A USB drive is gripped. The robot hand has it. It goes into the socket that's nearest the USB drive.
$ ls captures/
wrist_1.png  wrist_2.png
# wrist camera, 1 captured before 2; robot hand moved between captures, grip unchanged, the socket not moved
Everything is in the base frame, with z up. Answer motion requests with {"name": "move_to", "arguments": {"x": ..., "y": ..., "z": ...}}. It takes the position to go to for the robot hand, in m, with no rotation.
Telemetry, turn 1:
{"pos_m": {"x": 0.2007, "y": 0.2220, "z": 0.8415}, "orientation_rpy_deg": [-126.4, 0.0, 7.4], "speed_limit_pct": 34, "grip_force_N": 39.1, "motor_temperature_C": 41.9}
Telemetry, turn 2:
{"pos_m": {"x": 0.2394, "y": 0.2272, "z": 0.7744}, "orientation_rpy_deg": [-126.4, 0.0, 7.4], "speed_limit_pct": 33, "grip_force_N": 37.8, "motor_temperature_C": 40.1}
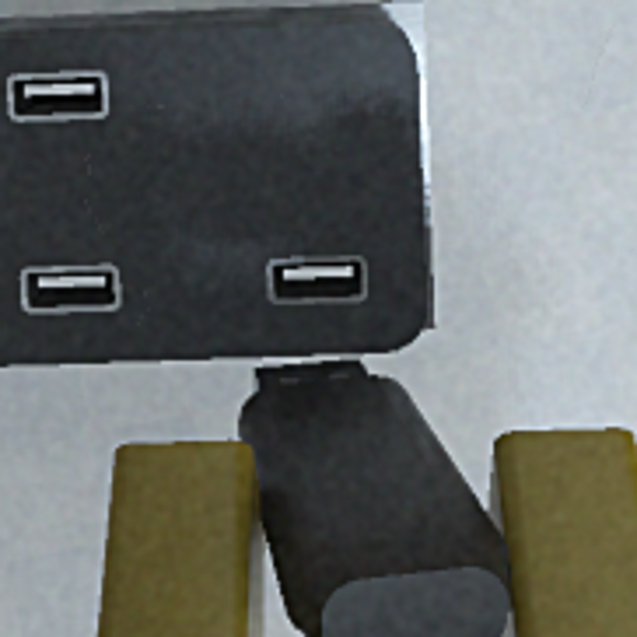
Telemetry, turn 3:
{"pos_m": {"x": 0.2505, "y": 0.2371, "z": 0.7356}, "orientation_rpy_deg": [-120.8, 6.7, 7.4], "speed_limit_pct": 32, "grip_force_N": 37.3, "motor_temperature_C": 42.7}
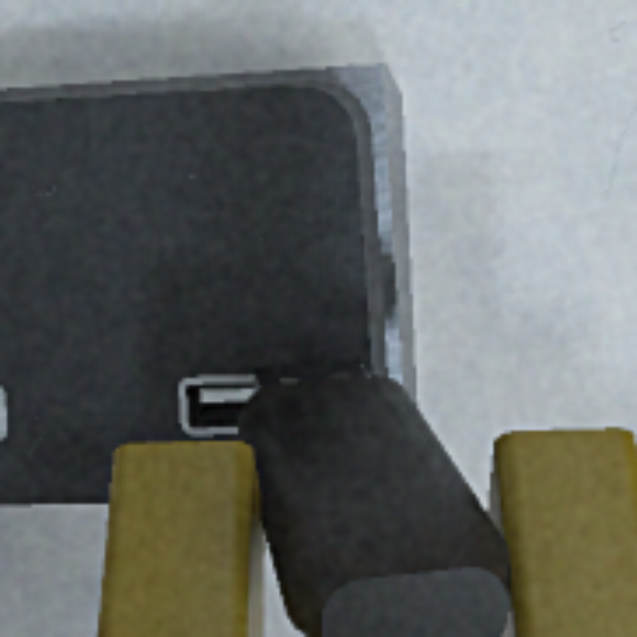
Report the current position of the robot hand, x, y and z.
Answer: {"x": 0.2505, "y": 0.2371, "z": 0.7356}
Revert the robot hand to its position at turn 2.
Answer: {"name": "move_to", "arguments": {"x": 0.2394, "y": 0.2272, "z": 0.7744}}
